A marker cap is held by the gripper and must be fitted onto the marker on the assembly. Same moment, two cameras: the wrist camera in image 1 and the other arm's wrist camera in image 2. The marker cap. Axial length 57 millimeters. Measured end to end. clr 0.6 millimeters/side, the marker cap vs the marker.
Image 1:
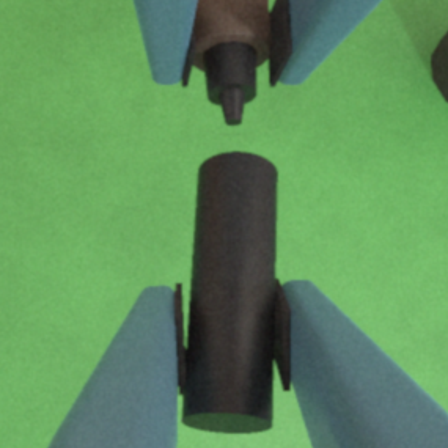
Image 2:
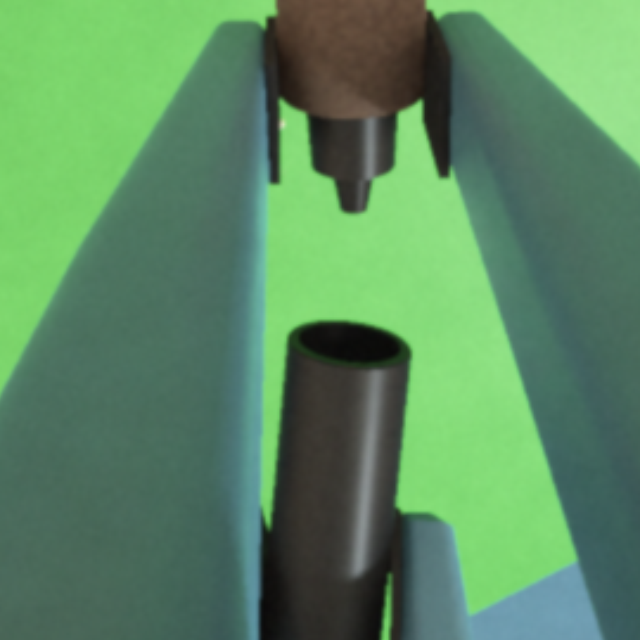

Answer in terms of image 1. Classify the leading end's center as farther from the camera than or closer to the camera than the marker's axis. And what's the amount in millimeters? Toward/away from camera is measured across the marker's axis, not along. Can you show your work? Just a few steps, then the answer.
Image 1: leading end at (237, 172), marker at (233, 122)
Image 2: leading end at (349, 342), marker at (353, 208)
Let g be the gap along the axis, d the offset away from image 1's camera, and s the offset to the right in image 1
s ≈ 0.3 mm
In image 1 it looks 11.1 mm out along the axis: 0.91 g + 0.42 d = 11.1
In image 2 it looks 19.0 mm out along the axis: 0.91 g - 0.42 d + 0.05 s = 19.0
Solving: g = 16.5 mm, d = -9.4 mm
Answer: 9.4 mm closer
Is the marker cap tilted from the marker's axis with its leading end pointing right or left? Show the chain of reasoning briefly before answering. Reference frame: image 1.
Leading end at (237, 172)
50 mm back along its center line: (228, 387)
If it were straight, that would be at (250, 395)
The difference has a component of 21.0 px left
At about 4.85 px/mm, that's 21.0 / 4.85 = 4.3 mm
Its tail end leans asin(4.3 / 50) = 5° that way, so its leading end points right
Answer: Right
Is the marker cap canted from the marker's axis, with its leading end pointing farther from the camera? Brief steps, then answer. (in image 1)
If it were straight, the marker cap would be seen about 69° from end-on
It's seen about 58° from end-on
Its tail end leans 69 - 58 = 11° closer to the camera, so its leading end points farther from the camera
Answer: Yes
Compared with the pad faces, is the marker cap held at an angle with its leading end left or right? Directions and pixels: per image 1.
Right
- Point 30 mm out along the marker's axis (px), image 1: (240, 241)
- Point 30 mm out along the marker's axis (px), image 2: (356, 385)
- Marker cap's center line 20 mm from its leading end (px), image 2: (336, 473)
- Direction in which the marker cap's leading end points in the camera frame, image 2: [0.08, -0.99, -0.12]
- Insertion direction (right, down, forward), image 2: [-0.04, -0.96, -0.29]
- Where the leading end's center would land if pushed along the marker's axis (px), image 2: (347, 237)
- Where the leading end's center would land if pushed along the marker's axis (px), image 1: (233, 104)
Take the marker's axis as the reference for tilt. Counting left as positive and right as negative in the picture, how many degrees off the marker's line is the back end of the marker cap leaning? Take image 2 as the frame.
6°
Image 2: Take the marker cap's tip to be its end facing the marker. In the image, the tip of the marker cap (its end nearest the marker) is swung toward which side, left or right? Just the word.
right
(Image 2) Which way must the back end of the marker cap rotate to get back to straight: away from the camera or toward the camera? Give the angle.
Away from the camera, 10°
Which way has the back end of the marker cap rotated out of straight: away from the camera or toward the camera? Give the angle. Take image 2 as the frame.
Toward the camera, 10°
